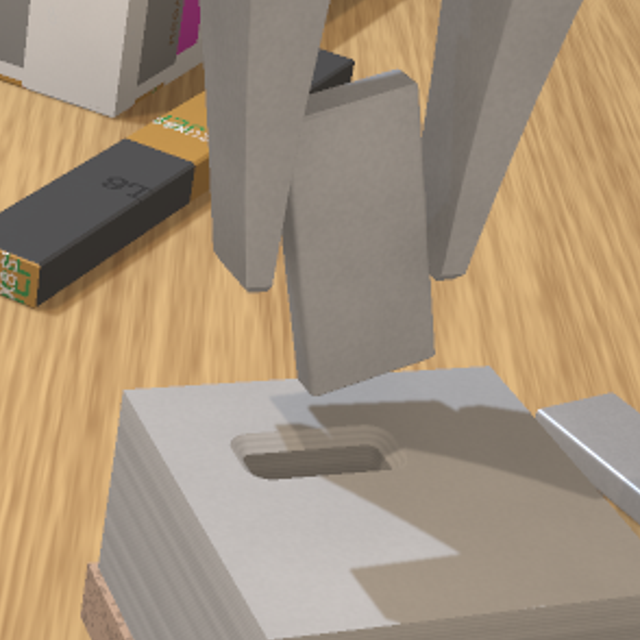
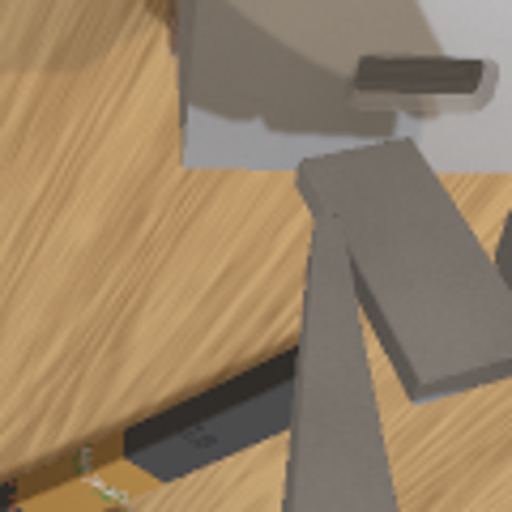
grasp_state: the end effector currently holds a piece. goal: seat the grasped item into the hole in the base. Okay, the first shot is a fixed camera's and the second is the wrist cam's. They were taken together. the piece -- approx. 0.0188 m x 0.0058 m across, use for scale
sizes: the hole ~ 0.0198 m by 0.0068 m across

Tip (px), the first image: (366, 368)
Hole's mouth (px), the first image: (320, 451)
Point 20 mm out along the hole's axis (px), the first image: (347, 320)
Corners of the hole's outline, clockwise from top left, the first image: (242, 442), (377, 432), (398, 460), (260, 471)
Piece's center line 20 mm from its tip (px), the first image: (355, 243)
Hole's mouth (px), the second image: (422, 83)
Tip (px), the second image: (353, 160)
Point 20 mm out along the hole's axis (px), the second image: (450, 175)
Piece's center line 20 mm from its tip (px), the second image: (410, 256)
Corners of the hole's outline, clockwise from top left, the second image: (362, 63), (489, 67), (479, 103), (354, 99)
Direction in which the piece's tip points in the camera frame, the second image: [-0.27, -0.62, 0.73]
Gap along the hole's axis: 6.2 mm
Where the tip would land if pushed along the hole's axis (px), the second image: (347, 132)
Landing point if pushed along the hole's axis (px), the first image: (358, 406)

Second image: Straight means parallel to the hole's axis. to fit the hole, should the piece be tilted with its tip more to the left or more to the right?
right

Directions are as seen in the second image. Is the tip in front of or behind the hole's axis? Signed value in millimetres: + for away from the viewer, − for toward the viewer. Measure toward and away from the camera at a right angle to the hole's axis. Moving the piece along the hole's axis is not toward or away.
+5.6

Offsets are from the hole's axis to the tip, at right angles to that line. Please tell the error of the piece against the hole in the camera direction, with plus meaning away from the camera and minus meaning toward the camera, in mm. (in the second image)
+5.6 mm

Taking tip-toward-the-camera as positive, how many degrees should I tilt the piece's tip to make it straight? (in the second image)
-7 degrees
